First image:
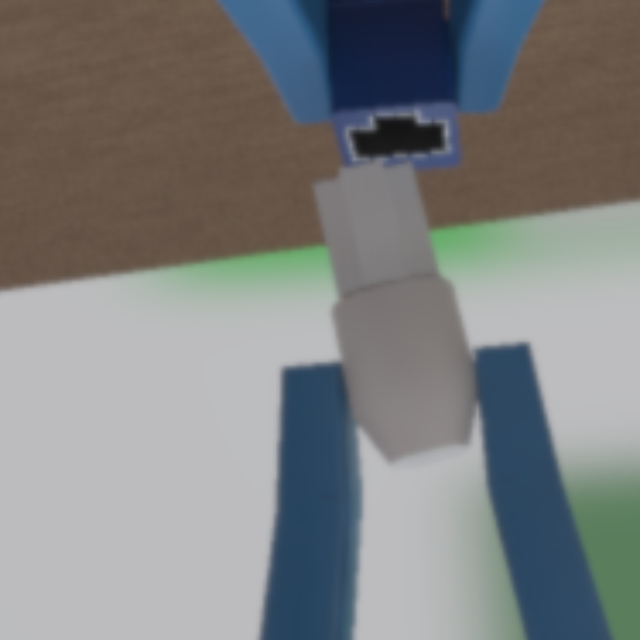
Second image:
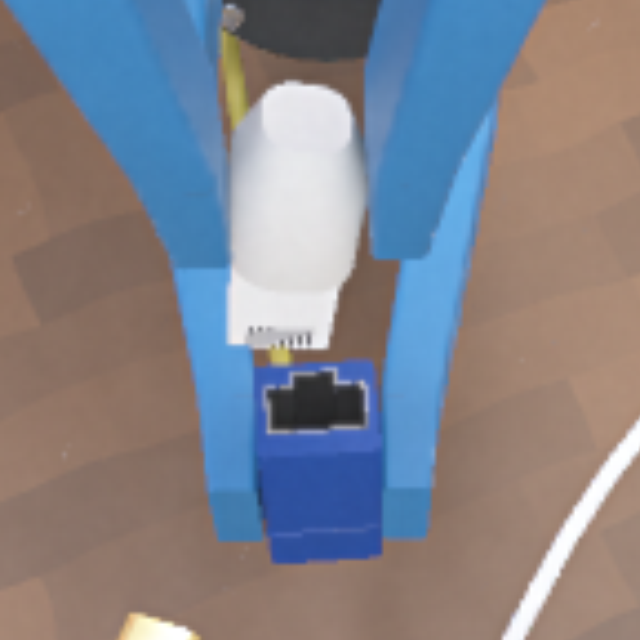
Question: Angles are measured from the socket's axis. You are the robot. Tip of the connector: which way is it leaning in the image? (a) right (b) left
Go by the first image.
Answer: b

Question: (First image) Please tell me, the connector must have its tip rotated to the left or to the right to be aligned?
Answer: To the right.

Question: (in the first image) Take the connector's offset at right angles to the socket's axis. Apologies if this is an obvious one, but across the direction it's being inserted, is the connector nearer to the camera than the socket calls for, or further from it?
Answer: nearer

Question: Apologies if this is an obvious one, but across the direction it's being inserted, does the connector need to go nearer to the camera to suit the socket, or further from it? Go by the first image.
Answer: further

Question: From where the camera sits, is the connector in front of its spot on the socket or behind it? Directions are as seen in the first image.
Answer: in front

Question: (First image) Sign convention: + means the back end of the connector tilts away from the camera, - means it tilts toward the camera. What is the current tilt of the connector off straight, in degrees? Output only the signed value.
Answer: +6.2

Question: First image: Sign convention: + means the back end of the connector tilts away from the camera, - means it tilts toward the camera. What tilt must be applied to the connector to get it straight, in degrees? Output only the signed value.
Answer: -6.2

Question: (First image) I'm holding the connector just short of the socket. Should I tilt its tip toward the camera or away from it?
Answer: Away from the camera.

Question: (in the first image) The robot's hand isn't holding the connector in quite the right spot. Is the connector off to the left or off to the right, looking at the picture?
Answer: It's off to the left.

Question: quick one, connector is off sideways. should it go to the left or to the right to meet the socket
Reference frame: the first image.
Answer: to the right
